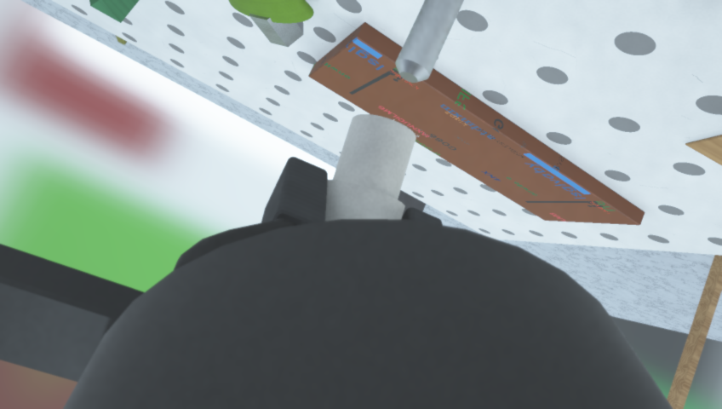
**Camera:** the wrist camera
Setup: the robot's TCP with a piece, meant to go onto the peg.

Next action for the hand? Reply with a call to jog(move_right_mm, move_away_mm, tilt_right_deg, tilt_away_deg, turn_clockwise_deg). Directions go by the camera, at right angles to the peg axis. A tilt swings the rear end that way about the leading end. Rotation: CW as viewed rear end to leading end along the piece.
jog(0.2, -10.6, -7, 0, 0)
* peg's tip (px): (408, 77)
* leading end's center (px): (384, 128)
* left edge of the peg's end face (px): (400, 73)
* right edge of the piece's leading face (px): (415, 138)
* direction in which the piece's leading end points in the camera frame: [0.29, -0.94, 0.15]
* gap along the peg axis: 10 mm
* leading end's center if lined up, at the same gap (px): (391, 115)
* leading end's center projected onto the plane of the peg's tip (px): (400, 93)
